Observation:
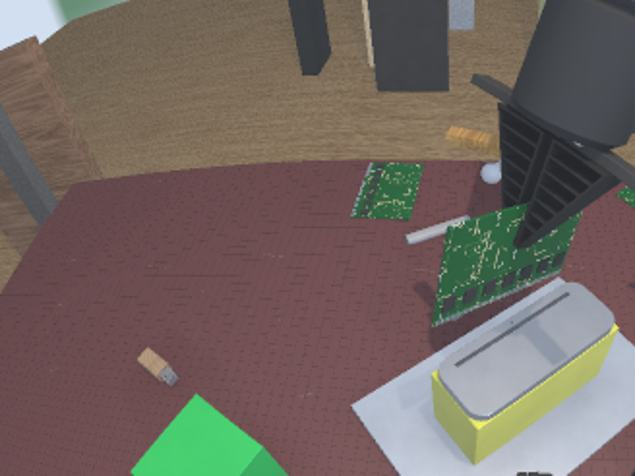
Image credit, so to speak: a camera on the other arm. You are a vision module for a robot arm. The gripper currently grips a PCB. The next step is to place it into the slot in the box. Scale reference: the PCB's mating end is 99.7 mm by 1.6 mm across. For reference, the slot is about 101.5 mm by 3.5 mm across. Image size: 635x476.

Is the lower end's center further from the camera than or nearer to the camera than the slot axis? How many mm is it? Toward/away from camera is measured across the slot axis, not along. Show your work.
Lower end at (501, 297), slot at (516, 327)
Gap along the axis ≈ 46.2 mm
Pushed straight in, it lands at (496, 340)
Its miss has a component of 16.4 px nearer to the camera
Scale that way ≈ 1.23 px/mm
Offset = 16.4 / 1.23 = 13.3 mm
So: 13.3 mm nearer
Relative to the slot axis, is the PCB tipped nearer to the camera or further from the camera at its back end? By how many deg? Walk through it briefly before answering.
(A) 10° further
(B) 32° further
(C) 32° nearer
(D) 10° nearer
If it were straight, the PCB would be seen about 39° from end-on
It's seen about 49° from end-on
Its back end leans 49 - 39 = 10° further from the camera, so its lower end points nearer to the camera
So: A
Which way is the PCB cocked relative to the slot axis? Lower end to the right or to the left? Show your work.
Lower end at (501, 297)
50 mm back along its center line: (520, 228)
If it were straight, that would be at (508, 235)
The difference has a component of 11.3 px to the right
At about 1.93 px/mm, that's 11.3 / 1.93 = 5.9 mm
Its back end leans asin(5.9 / 50) = 7° that way, so its lower end points to the left
So: left
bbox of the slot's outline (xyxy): [455, 292, 569, 367]
